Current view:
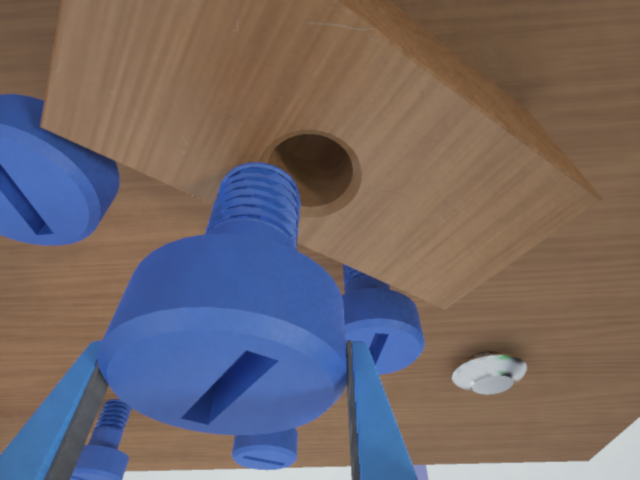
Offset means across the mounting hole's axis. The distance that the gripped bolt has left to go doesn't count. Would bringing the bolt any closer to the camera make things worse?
No

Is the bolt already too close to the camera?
No

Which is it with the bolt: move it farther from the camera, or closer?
Move it closer to the camera, 6.7 mm.

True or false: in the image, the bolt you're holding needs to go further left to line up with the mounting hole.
False
